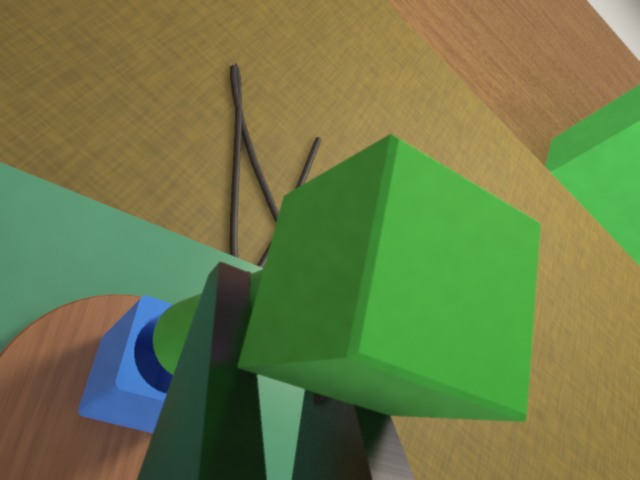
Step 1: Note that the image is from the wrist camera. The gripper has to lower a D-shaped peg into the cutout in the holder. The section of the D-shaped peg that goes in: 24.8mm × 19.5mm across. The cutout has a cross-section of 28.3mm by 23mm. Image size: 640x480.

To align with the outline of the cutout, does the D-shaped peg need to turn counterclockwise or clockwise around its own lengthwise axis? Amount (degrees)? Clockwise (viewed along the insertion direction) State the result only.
0°
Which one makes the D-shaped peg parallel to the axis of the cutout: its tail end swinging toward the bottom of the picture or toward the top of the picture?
Up
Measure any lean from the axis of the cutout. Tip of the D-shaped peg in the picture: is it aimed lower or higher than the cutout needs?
higher
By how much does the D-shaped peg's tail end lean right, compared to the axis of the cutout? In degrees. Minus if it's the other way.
-1
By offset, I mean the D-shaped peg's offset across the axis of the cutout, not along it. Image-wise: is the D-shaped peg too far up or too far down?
Too far down
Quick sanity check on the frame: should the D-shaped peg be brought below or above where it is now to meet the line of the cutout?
Above
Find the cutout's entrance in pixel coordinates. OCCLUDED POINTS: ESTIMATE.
(175, 352)
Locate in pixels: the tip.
(192, 338)
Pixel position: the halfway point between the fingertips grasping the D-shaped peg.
(283, 292)
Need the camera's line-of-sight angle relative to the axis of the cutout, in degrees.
26°
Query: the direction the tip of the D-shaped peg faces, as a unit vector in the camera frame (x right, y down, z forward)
[-0.54, 0.22, 0.82]
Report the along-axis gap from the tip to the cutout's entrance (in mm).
21.4 mm
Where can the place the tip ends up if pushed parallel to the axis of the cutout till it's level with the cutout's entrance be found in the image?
(167, 356)
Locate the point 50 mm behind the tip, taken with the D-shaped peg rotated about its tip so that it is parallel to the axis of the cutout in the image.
(270, 283)
